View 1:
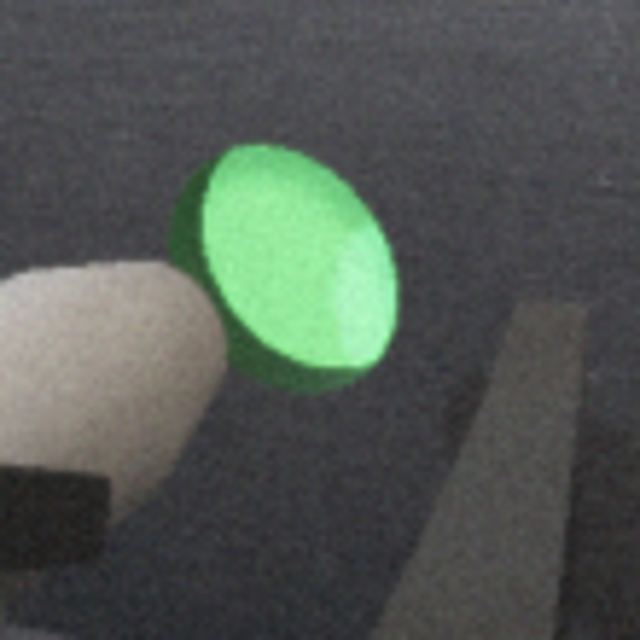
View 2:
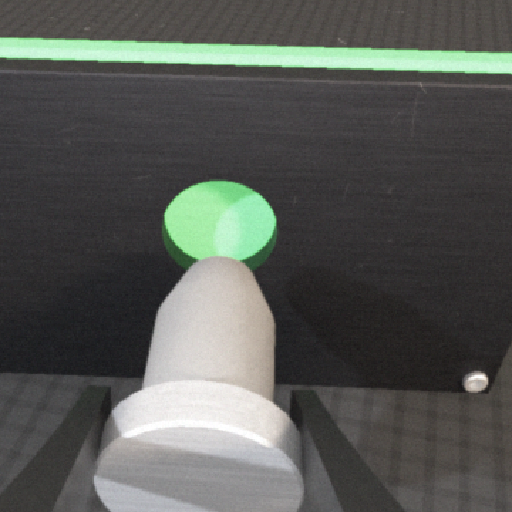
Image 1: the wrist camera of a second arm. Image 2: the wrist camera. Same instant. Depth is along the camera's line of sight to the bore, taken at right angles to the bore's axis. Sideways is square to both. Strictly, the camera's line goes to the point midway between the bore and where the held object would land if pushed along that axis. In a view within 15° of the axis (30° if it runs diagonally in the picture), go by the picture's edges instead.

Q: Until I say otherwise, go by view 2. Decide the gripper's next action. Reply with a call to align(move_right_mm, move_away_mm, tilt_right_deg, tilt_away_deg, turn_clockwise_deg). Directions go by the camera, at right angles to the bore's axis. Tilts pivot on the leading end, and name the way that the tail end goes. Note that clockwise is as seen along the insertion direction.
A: align(-0.7, 2.1, 2, 0, 0)
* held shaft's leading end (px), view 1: (161, 335)
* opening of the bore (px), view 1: (279, 271)
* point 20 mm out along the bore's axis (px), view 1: (170, 347)
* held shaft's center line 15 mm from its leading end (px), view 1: (62, 399)
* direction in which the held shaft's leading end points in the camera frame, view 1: [0.41, -0.35, 0.84]
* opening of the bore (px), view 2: (219, 233)
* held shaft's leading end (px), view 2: (219, 285)
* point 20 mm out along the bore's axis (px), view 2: (216, 286)
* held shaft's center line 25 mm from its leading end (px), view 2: (210, 369)
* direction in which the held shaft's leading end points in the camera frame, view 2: [0.09, -0.71, 0.70]
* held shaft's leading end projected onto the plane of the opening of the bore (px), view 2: (222, 225)
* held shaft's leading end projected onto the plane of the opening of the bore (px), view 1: (282, 252)

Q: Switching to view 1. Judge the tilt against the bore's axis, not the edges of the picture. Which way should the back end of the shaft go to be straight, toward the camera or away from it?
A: Toward the camera, by 2°.

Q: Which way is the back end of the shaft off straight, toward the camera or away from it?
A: Away from the camera, by 2°.
